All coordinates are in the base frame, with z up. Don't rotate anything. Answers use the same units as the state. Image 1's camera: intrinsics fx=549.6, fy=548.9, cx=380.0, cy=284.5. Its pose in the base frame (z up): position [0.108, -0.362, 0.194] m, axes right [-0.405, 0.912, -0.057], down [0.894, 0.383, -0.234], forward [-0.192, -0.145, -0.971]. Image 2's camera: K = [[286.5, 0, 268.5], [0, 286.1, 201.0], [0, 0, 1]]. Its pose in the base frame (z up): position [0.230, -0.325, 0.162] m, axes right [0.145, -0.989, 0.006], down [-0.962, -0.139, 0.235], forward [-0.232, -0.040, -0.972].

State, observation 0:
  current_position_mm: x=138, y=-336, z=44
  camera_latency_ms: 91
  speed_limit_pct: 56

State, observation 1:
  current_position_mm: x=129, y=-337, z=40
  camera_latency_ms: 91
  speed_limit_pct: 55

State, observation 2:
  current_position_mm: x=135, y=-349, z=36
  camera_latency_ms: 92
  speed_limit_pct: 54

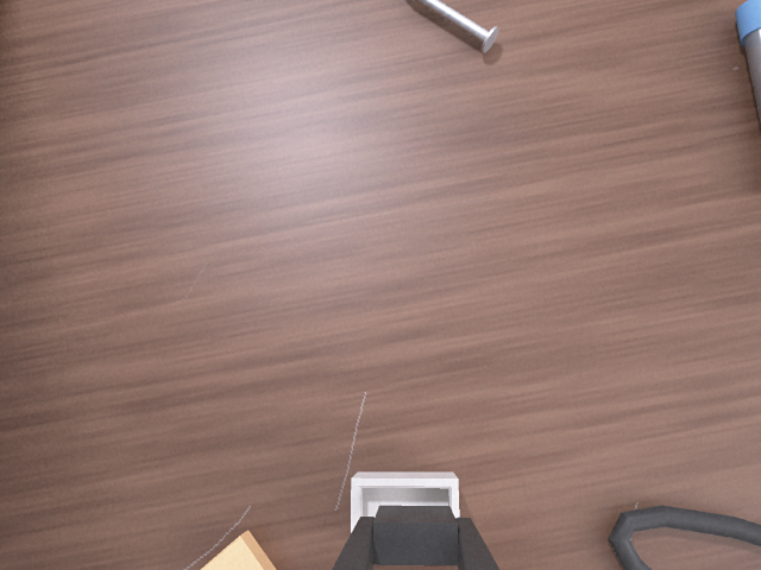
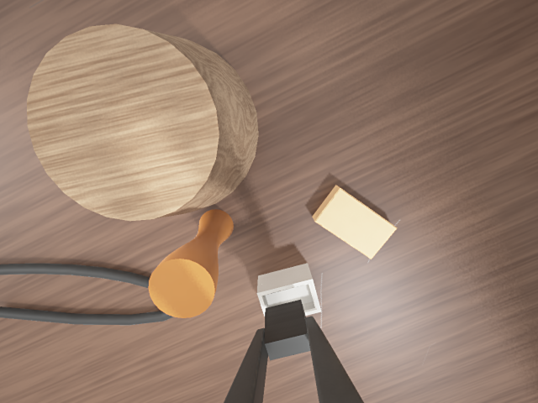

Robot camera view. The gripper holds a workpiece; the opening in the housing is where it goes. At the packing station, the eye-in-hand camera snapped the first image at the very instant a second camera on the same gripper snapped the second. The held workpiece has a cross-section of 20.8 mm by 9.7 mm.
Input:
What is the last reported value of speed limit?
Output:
54%
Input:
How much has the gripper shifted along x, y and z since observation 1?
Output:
x=6, y=-12, z=-4
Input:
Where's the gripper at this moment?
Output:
x=135, y=-349, z=36
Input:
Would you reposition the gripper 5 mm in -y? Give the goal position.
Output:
x=135, y=-354, z=36
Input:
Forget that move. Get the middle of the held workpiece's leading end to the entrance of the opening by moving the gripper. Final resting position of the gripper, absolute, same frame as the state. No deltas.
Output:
x=136, y=-352, z=28
